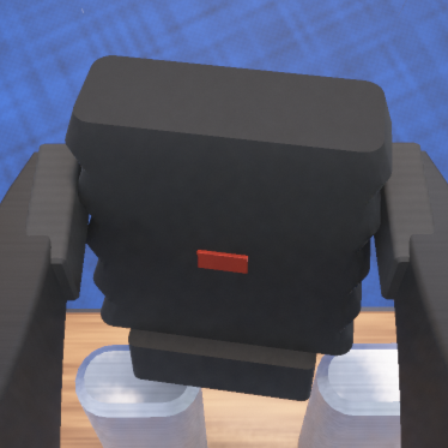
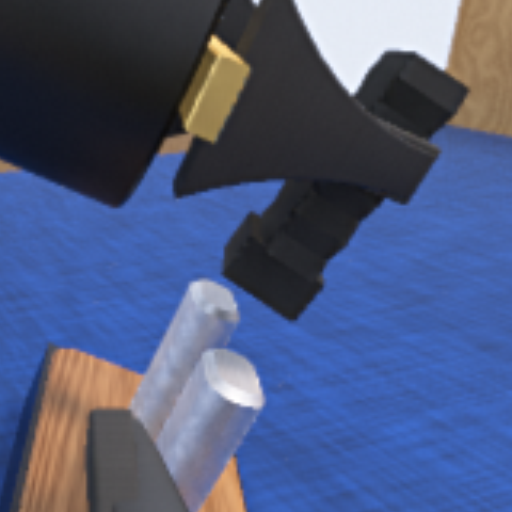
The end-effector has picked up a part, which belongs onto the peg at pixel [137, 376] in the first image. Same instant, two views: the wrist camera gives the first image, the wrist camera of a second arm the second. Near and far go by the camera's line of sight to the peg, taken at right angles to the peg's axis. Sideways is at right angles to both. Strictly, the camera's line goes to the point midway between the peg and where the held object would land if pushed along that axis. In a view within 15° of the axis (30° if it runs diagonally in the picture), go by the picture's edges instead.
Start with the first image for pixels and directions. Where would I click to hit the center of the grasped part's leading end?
(228, 338)
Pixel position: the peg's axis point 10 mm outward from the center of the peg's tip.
(131, 357)
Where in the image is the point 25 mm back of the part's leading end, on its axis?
(229, 252)
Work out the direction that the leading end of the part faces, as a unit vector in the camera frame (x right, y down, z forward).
[-0.01, 0.71, 0.71]
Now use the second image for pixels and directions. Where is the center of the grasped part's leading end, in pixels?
(256, 281)
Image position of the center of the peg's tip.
(217, 295)
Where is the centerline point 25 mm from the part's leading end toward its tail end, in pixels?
(325, 195)
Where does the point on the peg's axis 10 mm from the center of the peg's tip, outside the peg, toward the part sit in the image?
(235, 262)
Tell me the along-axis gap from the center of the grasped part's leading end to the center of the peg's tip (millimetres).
12 mm
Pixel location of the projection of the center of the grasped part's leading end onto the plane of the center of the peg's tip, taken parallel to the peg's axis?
(233, 323)
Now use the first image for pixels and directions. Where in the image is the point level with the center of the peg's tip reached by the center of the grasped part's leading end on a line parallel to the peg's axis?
(228, 361)
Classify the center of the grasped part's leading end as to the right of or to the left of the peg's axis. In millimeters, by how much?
Right, 18 mm
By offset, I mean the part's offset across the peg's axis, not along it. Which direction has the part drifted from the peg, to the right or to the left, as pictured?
It has drifted to the right.
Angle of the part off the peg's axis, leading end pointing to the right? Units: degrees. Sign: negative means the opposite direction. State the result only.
-2
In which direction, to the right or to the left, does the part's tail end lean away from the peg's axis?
Right
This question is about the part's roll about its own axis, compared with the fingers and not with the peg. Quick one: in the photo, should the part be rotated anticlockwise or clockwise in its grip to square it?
It should be rotated anticlockwise in its grip.
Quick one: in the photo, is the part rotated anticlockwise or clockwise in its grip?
It's rotated clockwise in its grip.
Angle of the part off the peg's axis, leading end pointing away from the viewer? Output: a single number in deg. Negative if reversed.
-9
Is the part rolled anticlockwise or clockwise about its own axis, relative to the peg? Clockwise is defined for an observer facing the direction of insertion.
Clockwise
